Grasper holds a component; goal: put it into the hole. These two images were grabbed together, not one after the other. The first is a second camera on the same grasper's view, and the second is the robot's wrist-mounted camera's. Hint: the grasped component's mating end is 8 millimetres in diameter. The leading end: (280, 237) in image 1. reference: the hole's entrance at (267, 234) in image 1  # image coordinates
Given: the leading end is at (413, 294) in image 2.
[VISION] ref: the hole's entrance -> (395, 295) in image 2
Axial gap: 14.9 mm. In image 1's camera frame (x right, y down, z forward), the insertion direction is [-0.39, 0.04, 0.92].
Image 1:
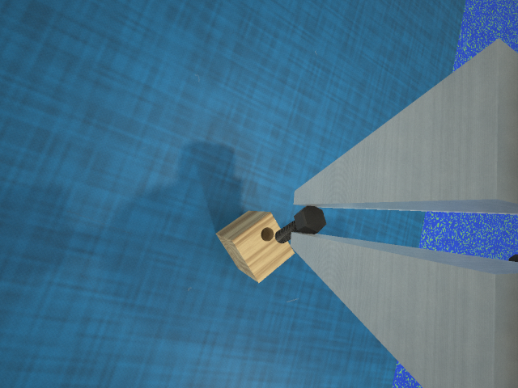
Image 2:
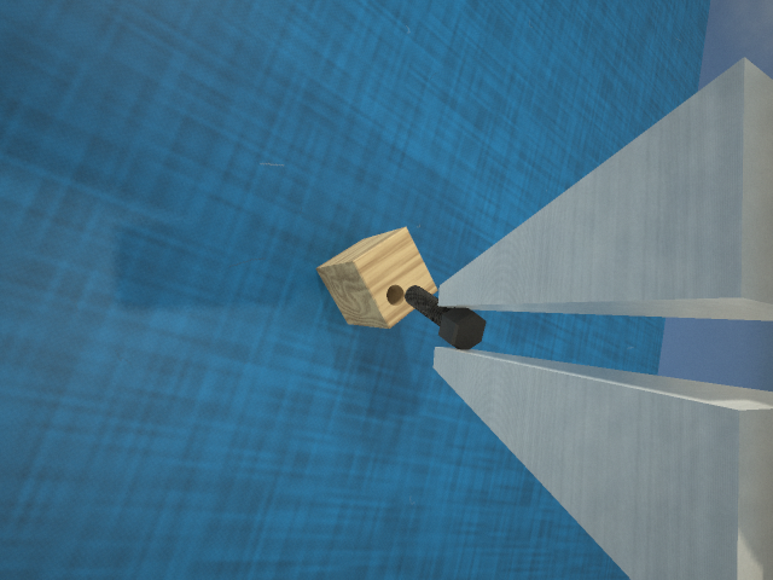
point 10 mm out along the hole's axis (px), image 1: (274, 236)
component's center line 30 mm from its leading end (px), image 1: (309, 220)
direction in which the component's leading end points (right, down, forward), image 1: [-0.39, 0.40, 0.83]
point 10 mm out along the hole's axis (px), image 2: (409, 295)
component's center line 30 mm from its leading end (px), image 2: (460, 327)
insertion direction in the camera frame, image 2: [-0.52, 0.02, 0.86]
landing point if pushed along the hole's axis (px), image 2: (392, 294)
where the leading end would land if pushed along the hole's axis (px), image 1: (269, 234)
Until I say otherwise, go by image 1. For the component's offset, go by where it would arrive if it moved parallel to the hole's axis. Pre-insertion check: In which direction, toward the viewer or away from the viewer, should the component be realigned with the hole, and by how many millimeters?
Toward the viewer, 2 mm
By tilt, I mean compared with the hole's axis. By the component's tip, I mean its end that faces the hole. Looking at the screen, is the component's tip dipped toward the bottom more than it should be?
Yes
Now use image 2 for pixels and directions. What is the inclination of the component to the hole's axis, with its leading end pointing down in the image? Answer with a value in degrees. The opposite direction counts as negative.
-21
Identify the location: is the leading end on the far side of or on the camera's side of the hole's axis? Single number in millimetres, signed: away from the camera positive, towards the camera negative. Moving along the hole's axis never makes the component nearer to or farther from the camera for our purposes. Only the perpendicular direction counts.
-2
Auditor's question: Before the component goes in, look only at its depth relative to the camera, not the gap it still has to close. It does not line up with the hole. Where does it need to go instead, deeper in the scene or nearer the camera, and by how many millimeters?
Deeper in the scene, 2 mm
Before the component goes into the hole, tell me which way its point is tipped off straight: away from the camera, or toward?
Away
